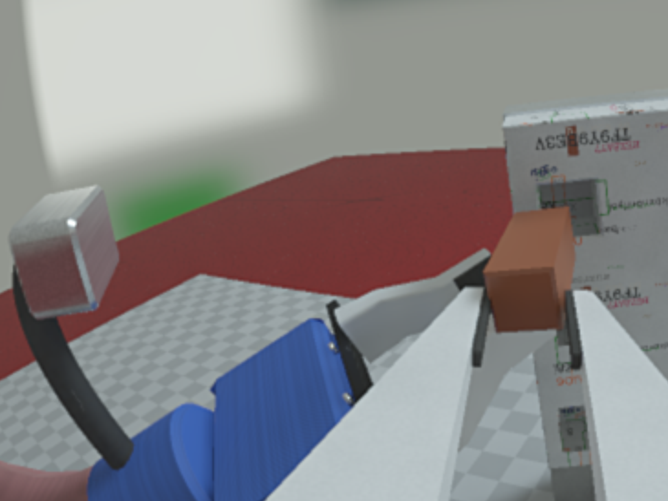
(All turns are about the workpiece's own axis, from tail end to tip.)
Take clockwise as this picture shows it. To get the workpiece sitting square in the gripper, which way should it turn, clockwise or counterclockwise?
clockwise

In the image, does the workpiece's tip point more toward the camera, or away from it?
away
